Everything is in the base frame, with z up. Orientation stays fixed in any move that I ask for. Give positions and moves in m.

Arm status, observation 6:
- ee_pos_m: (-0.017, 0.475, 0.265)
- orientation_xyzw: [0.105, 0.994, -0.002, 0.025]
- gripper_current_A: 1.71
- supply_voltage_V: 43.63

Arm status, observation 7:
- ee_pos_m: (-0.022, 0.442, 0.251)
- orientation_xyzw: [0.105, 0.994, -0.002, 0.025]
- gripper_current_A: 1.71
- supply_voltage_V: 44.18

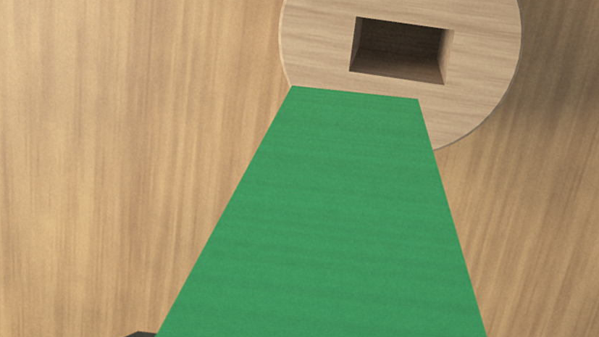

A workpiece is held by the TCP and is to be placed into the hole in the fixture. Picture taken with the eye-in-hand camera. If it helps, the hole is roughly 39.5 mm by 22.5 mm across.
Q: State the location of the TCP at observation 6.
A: (-0.017, 0.475, 0.265)
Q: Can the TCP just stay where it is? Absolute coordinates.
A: (-0.022, 0.442, 0.251)
